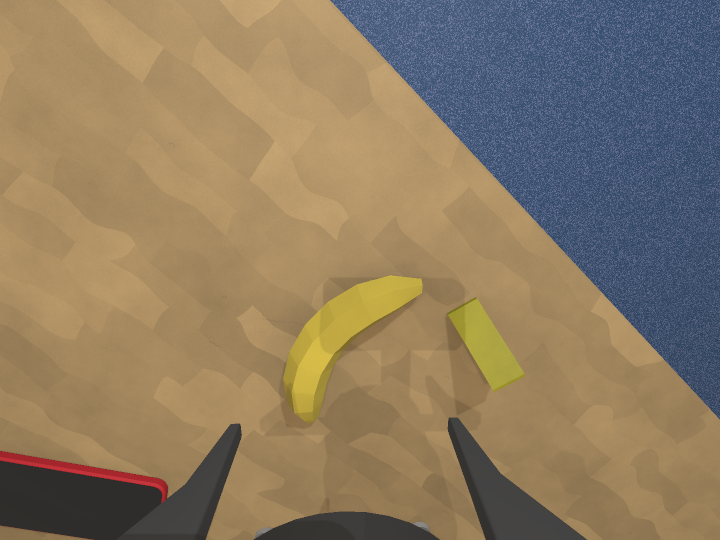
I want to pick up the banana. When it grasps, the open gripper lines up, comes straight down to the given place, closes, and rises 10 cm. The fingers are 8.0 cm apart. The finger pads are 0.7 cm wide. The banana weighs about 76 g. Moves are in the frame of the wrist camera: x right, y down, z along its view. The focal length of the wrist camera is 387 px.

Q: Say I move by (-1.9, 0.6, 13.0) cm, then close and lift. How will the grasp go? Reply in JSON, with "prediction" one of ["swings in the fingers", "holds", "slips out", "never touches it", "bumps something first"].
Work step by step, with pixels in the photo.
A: Open fingertips: (269, 363) and (380, 360)
Their height above the table: 1.1 cm
Way in: clear.
The fingers overlap it by 1.8 cm from their tips.
Width at the pads: 3.4 cm
Once gripped, the pads press on it about 15° from head-on.
Weight: about 76 g
Center of mass: (333, 342), 2.1 cm horizontally from the middle of where it's gripped
The pads can hold that.
Answer: {"prediction": "holds"}

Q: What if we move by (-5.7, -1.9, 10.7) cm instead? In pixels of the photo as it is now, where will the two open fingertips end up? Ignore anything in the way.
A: (204, 334) and (326, 332)

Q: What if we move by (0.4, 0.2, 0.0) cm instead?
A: (251, 436) and (458, 430)

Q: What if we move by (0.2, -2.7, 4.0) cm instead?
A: (270, 339) and (433, 336)

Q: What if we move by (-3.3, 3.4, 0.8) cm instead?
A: (165, 504) and (362, 497)

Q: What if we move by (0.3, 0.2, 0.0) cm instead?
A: (250, 435) and (456, 429)

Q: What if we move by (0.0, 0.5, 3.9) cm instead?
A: (265, 407) and (429, 403)

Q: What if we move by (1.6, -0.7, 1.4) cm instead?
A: (290, 399) and (479, 394)

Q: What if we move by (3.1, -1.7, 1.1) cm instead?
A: (325, 377) and (517, 372)
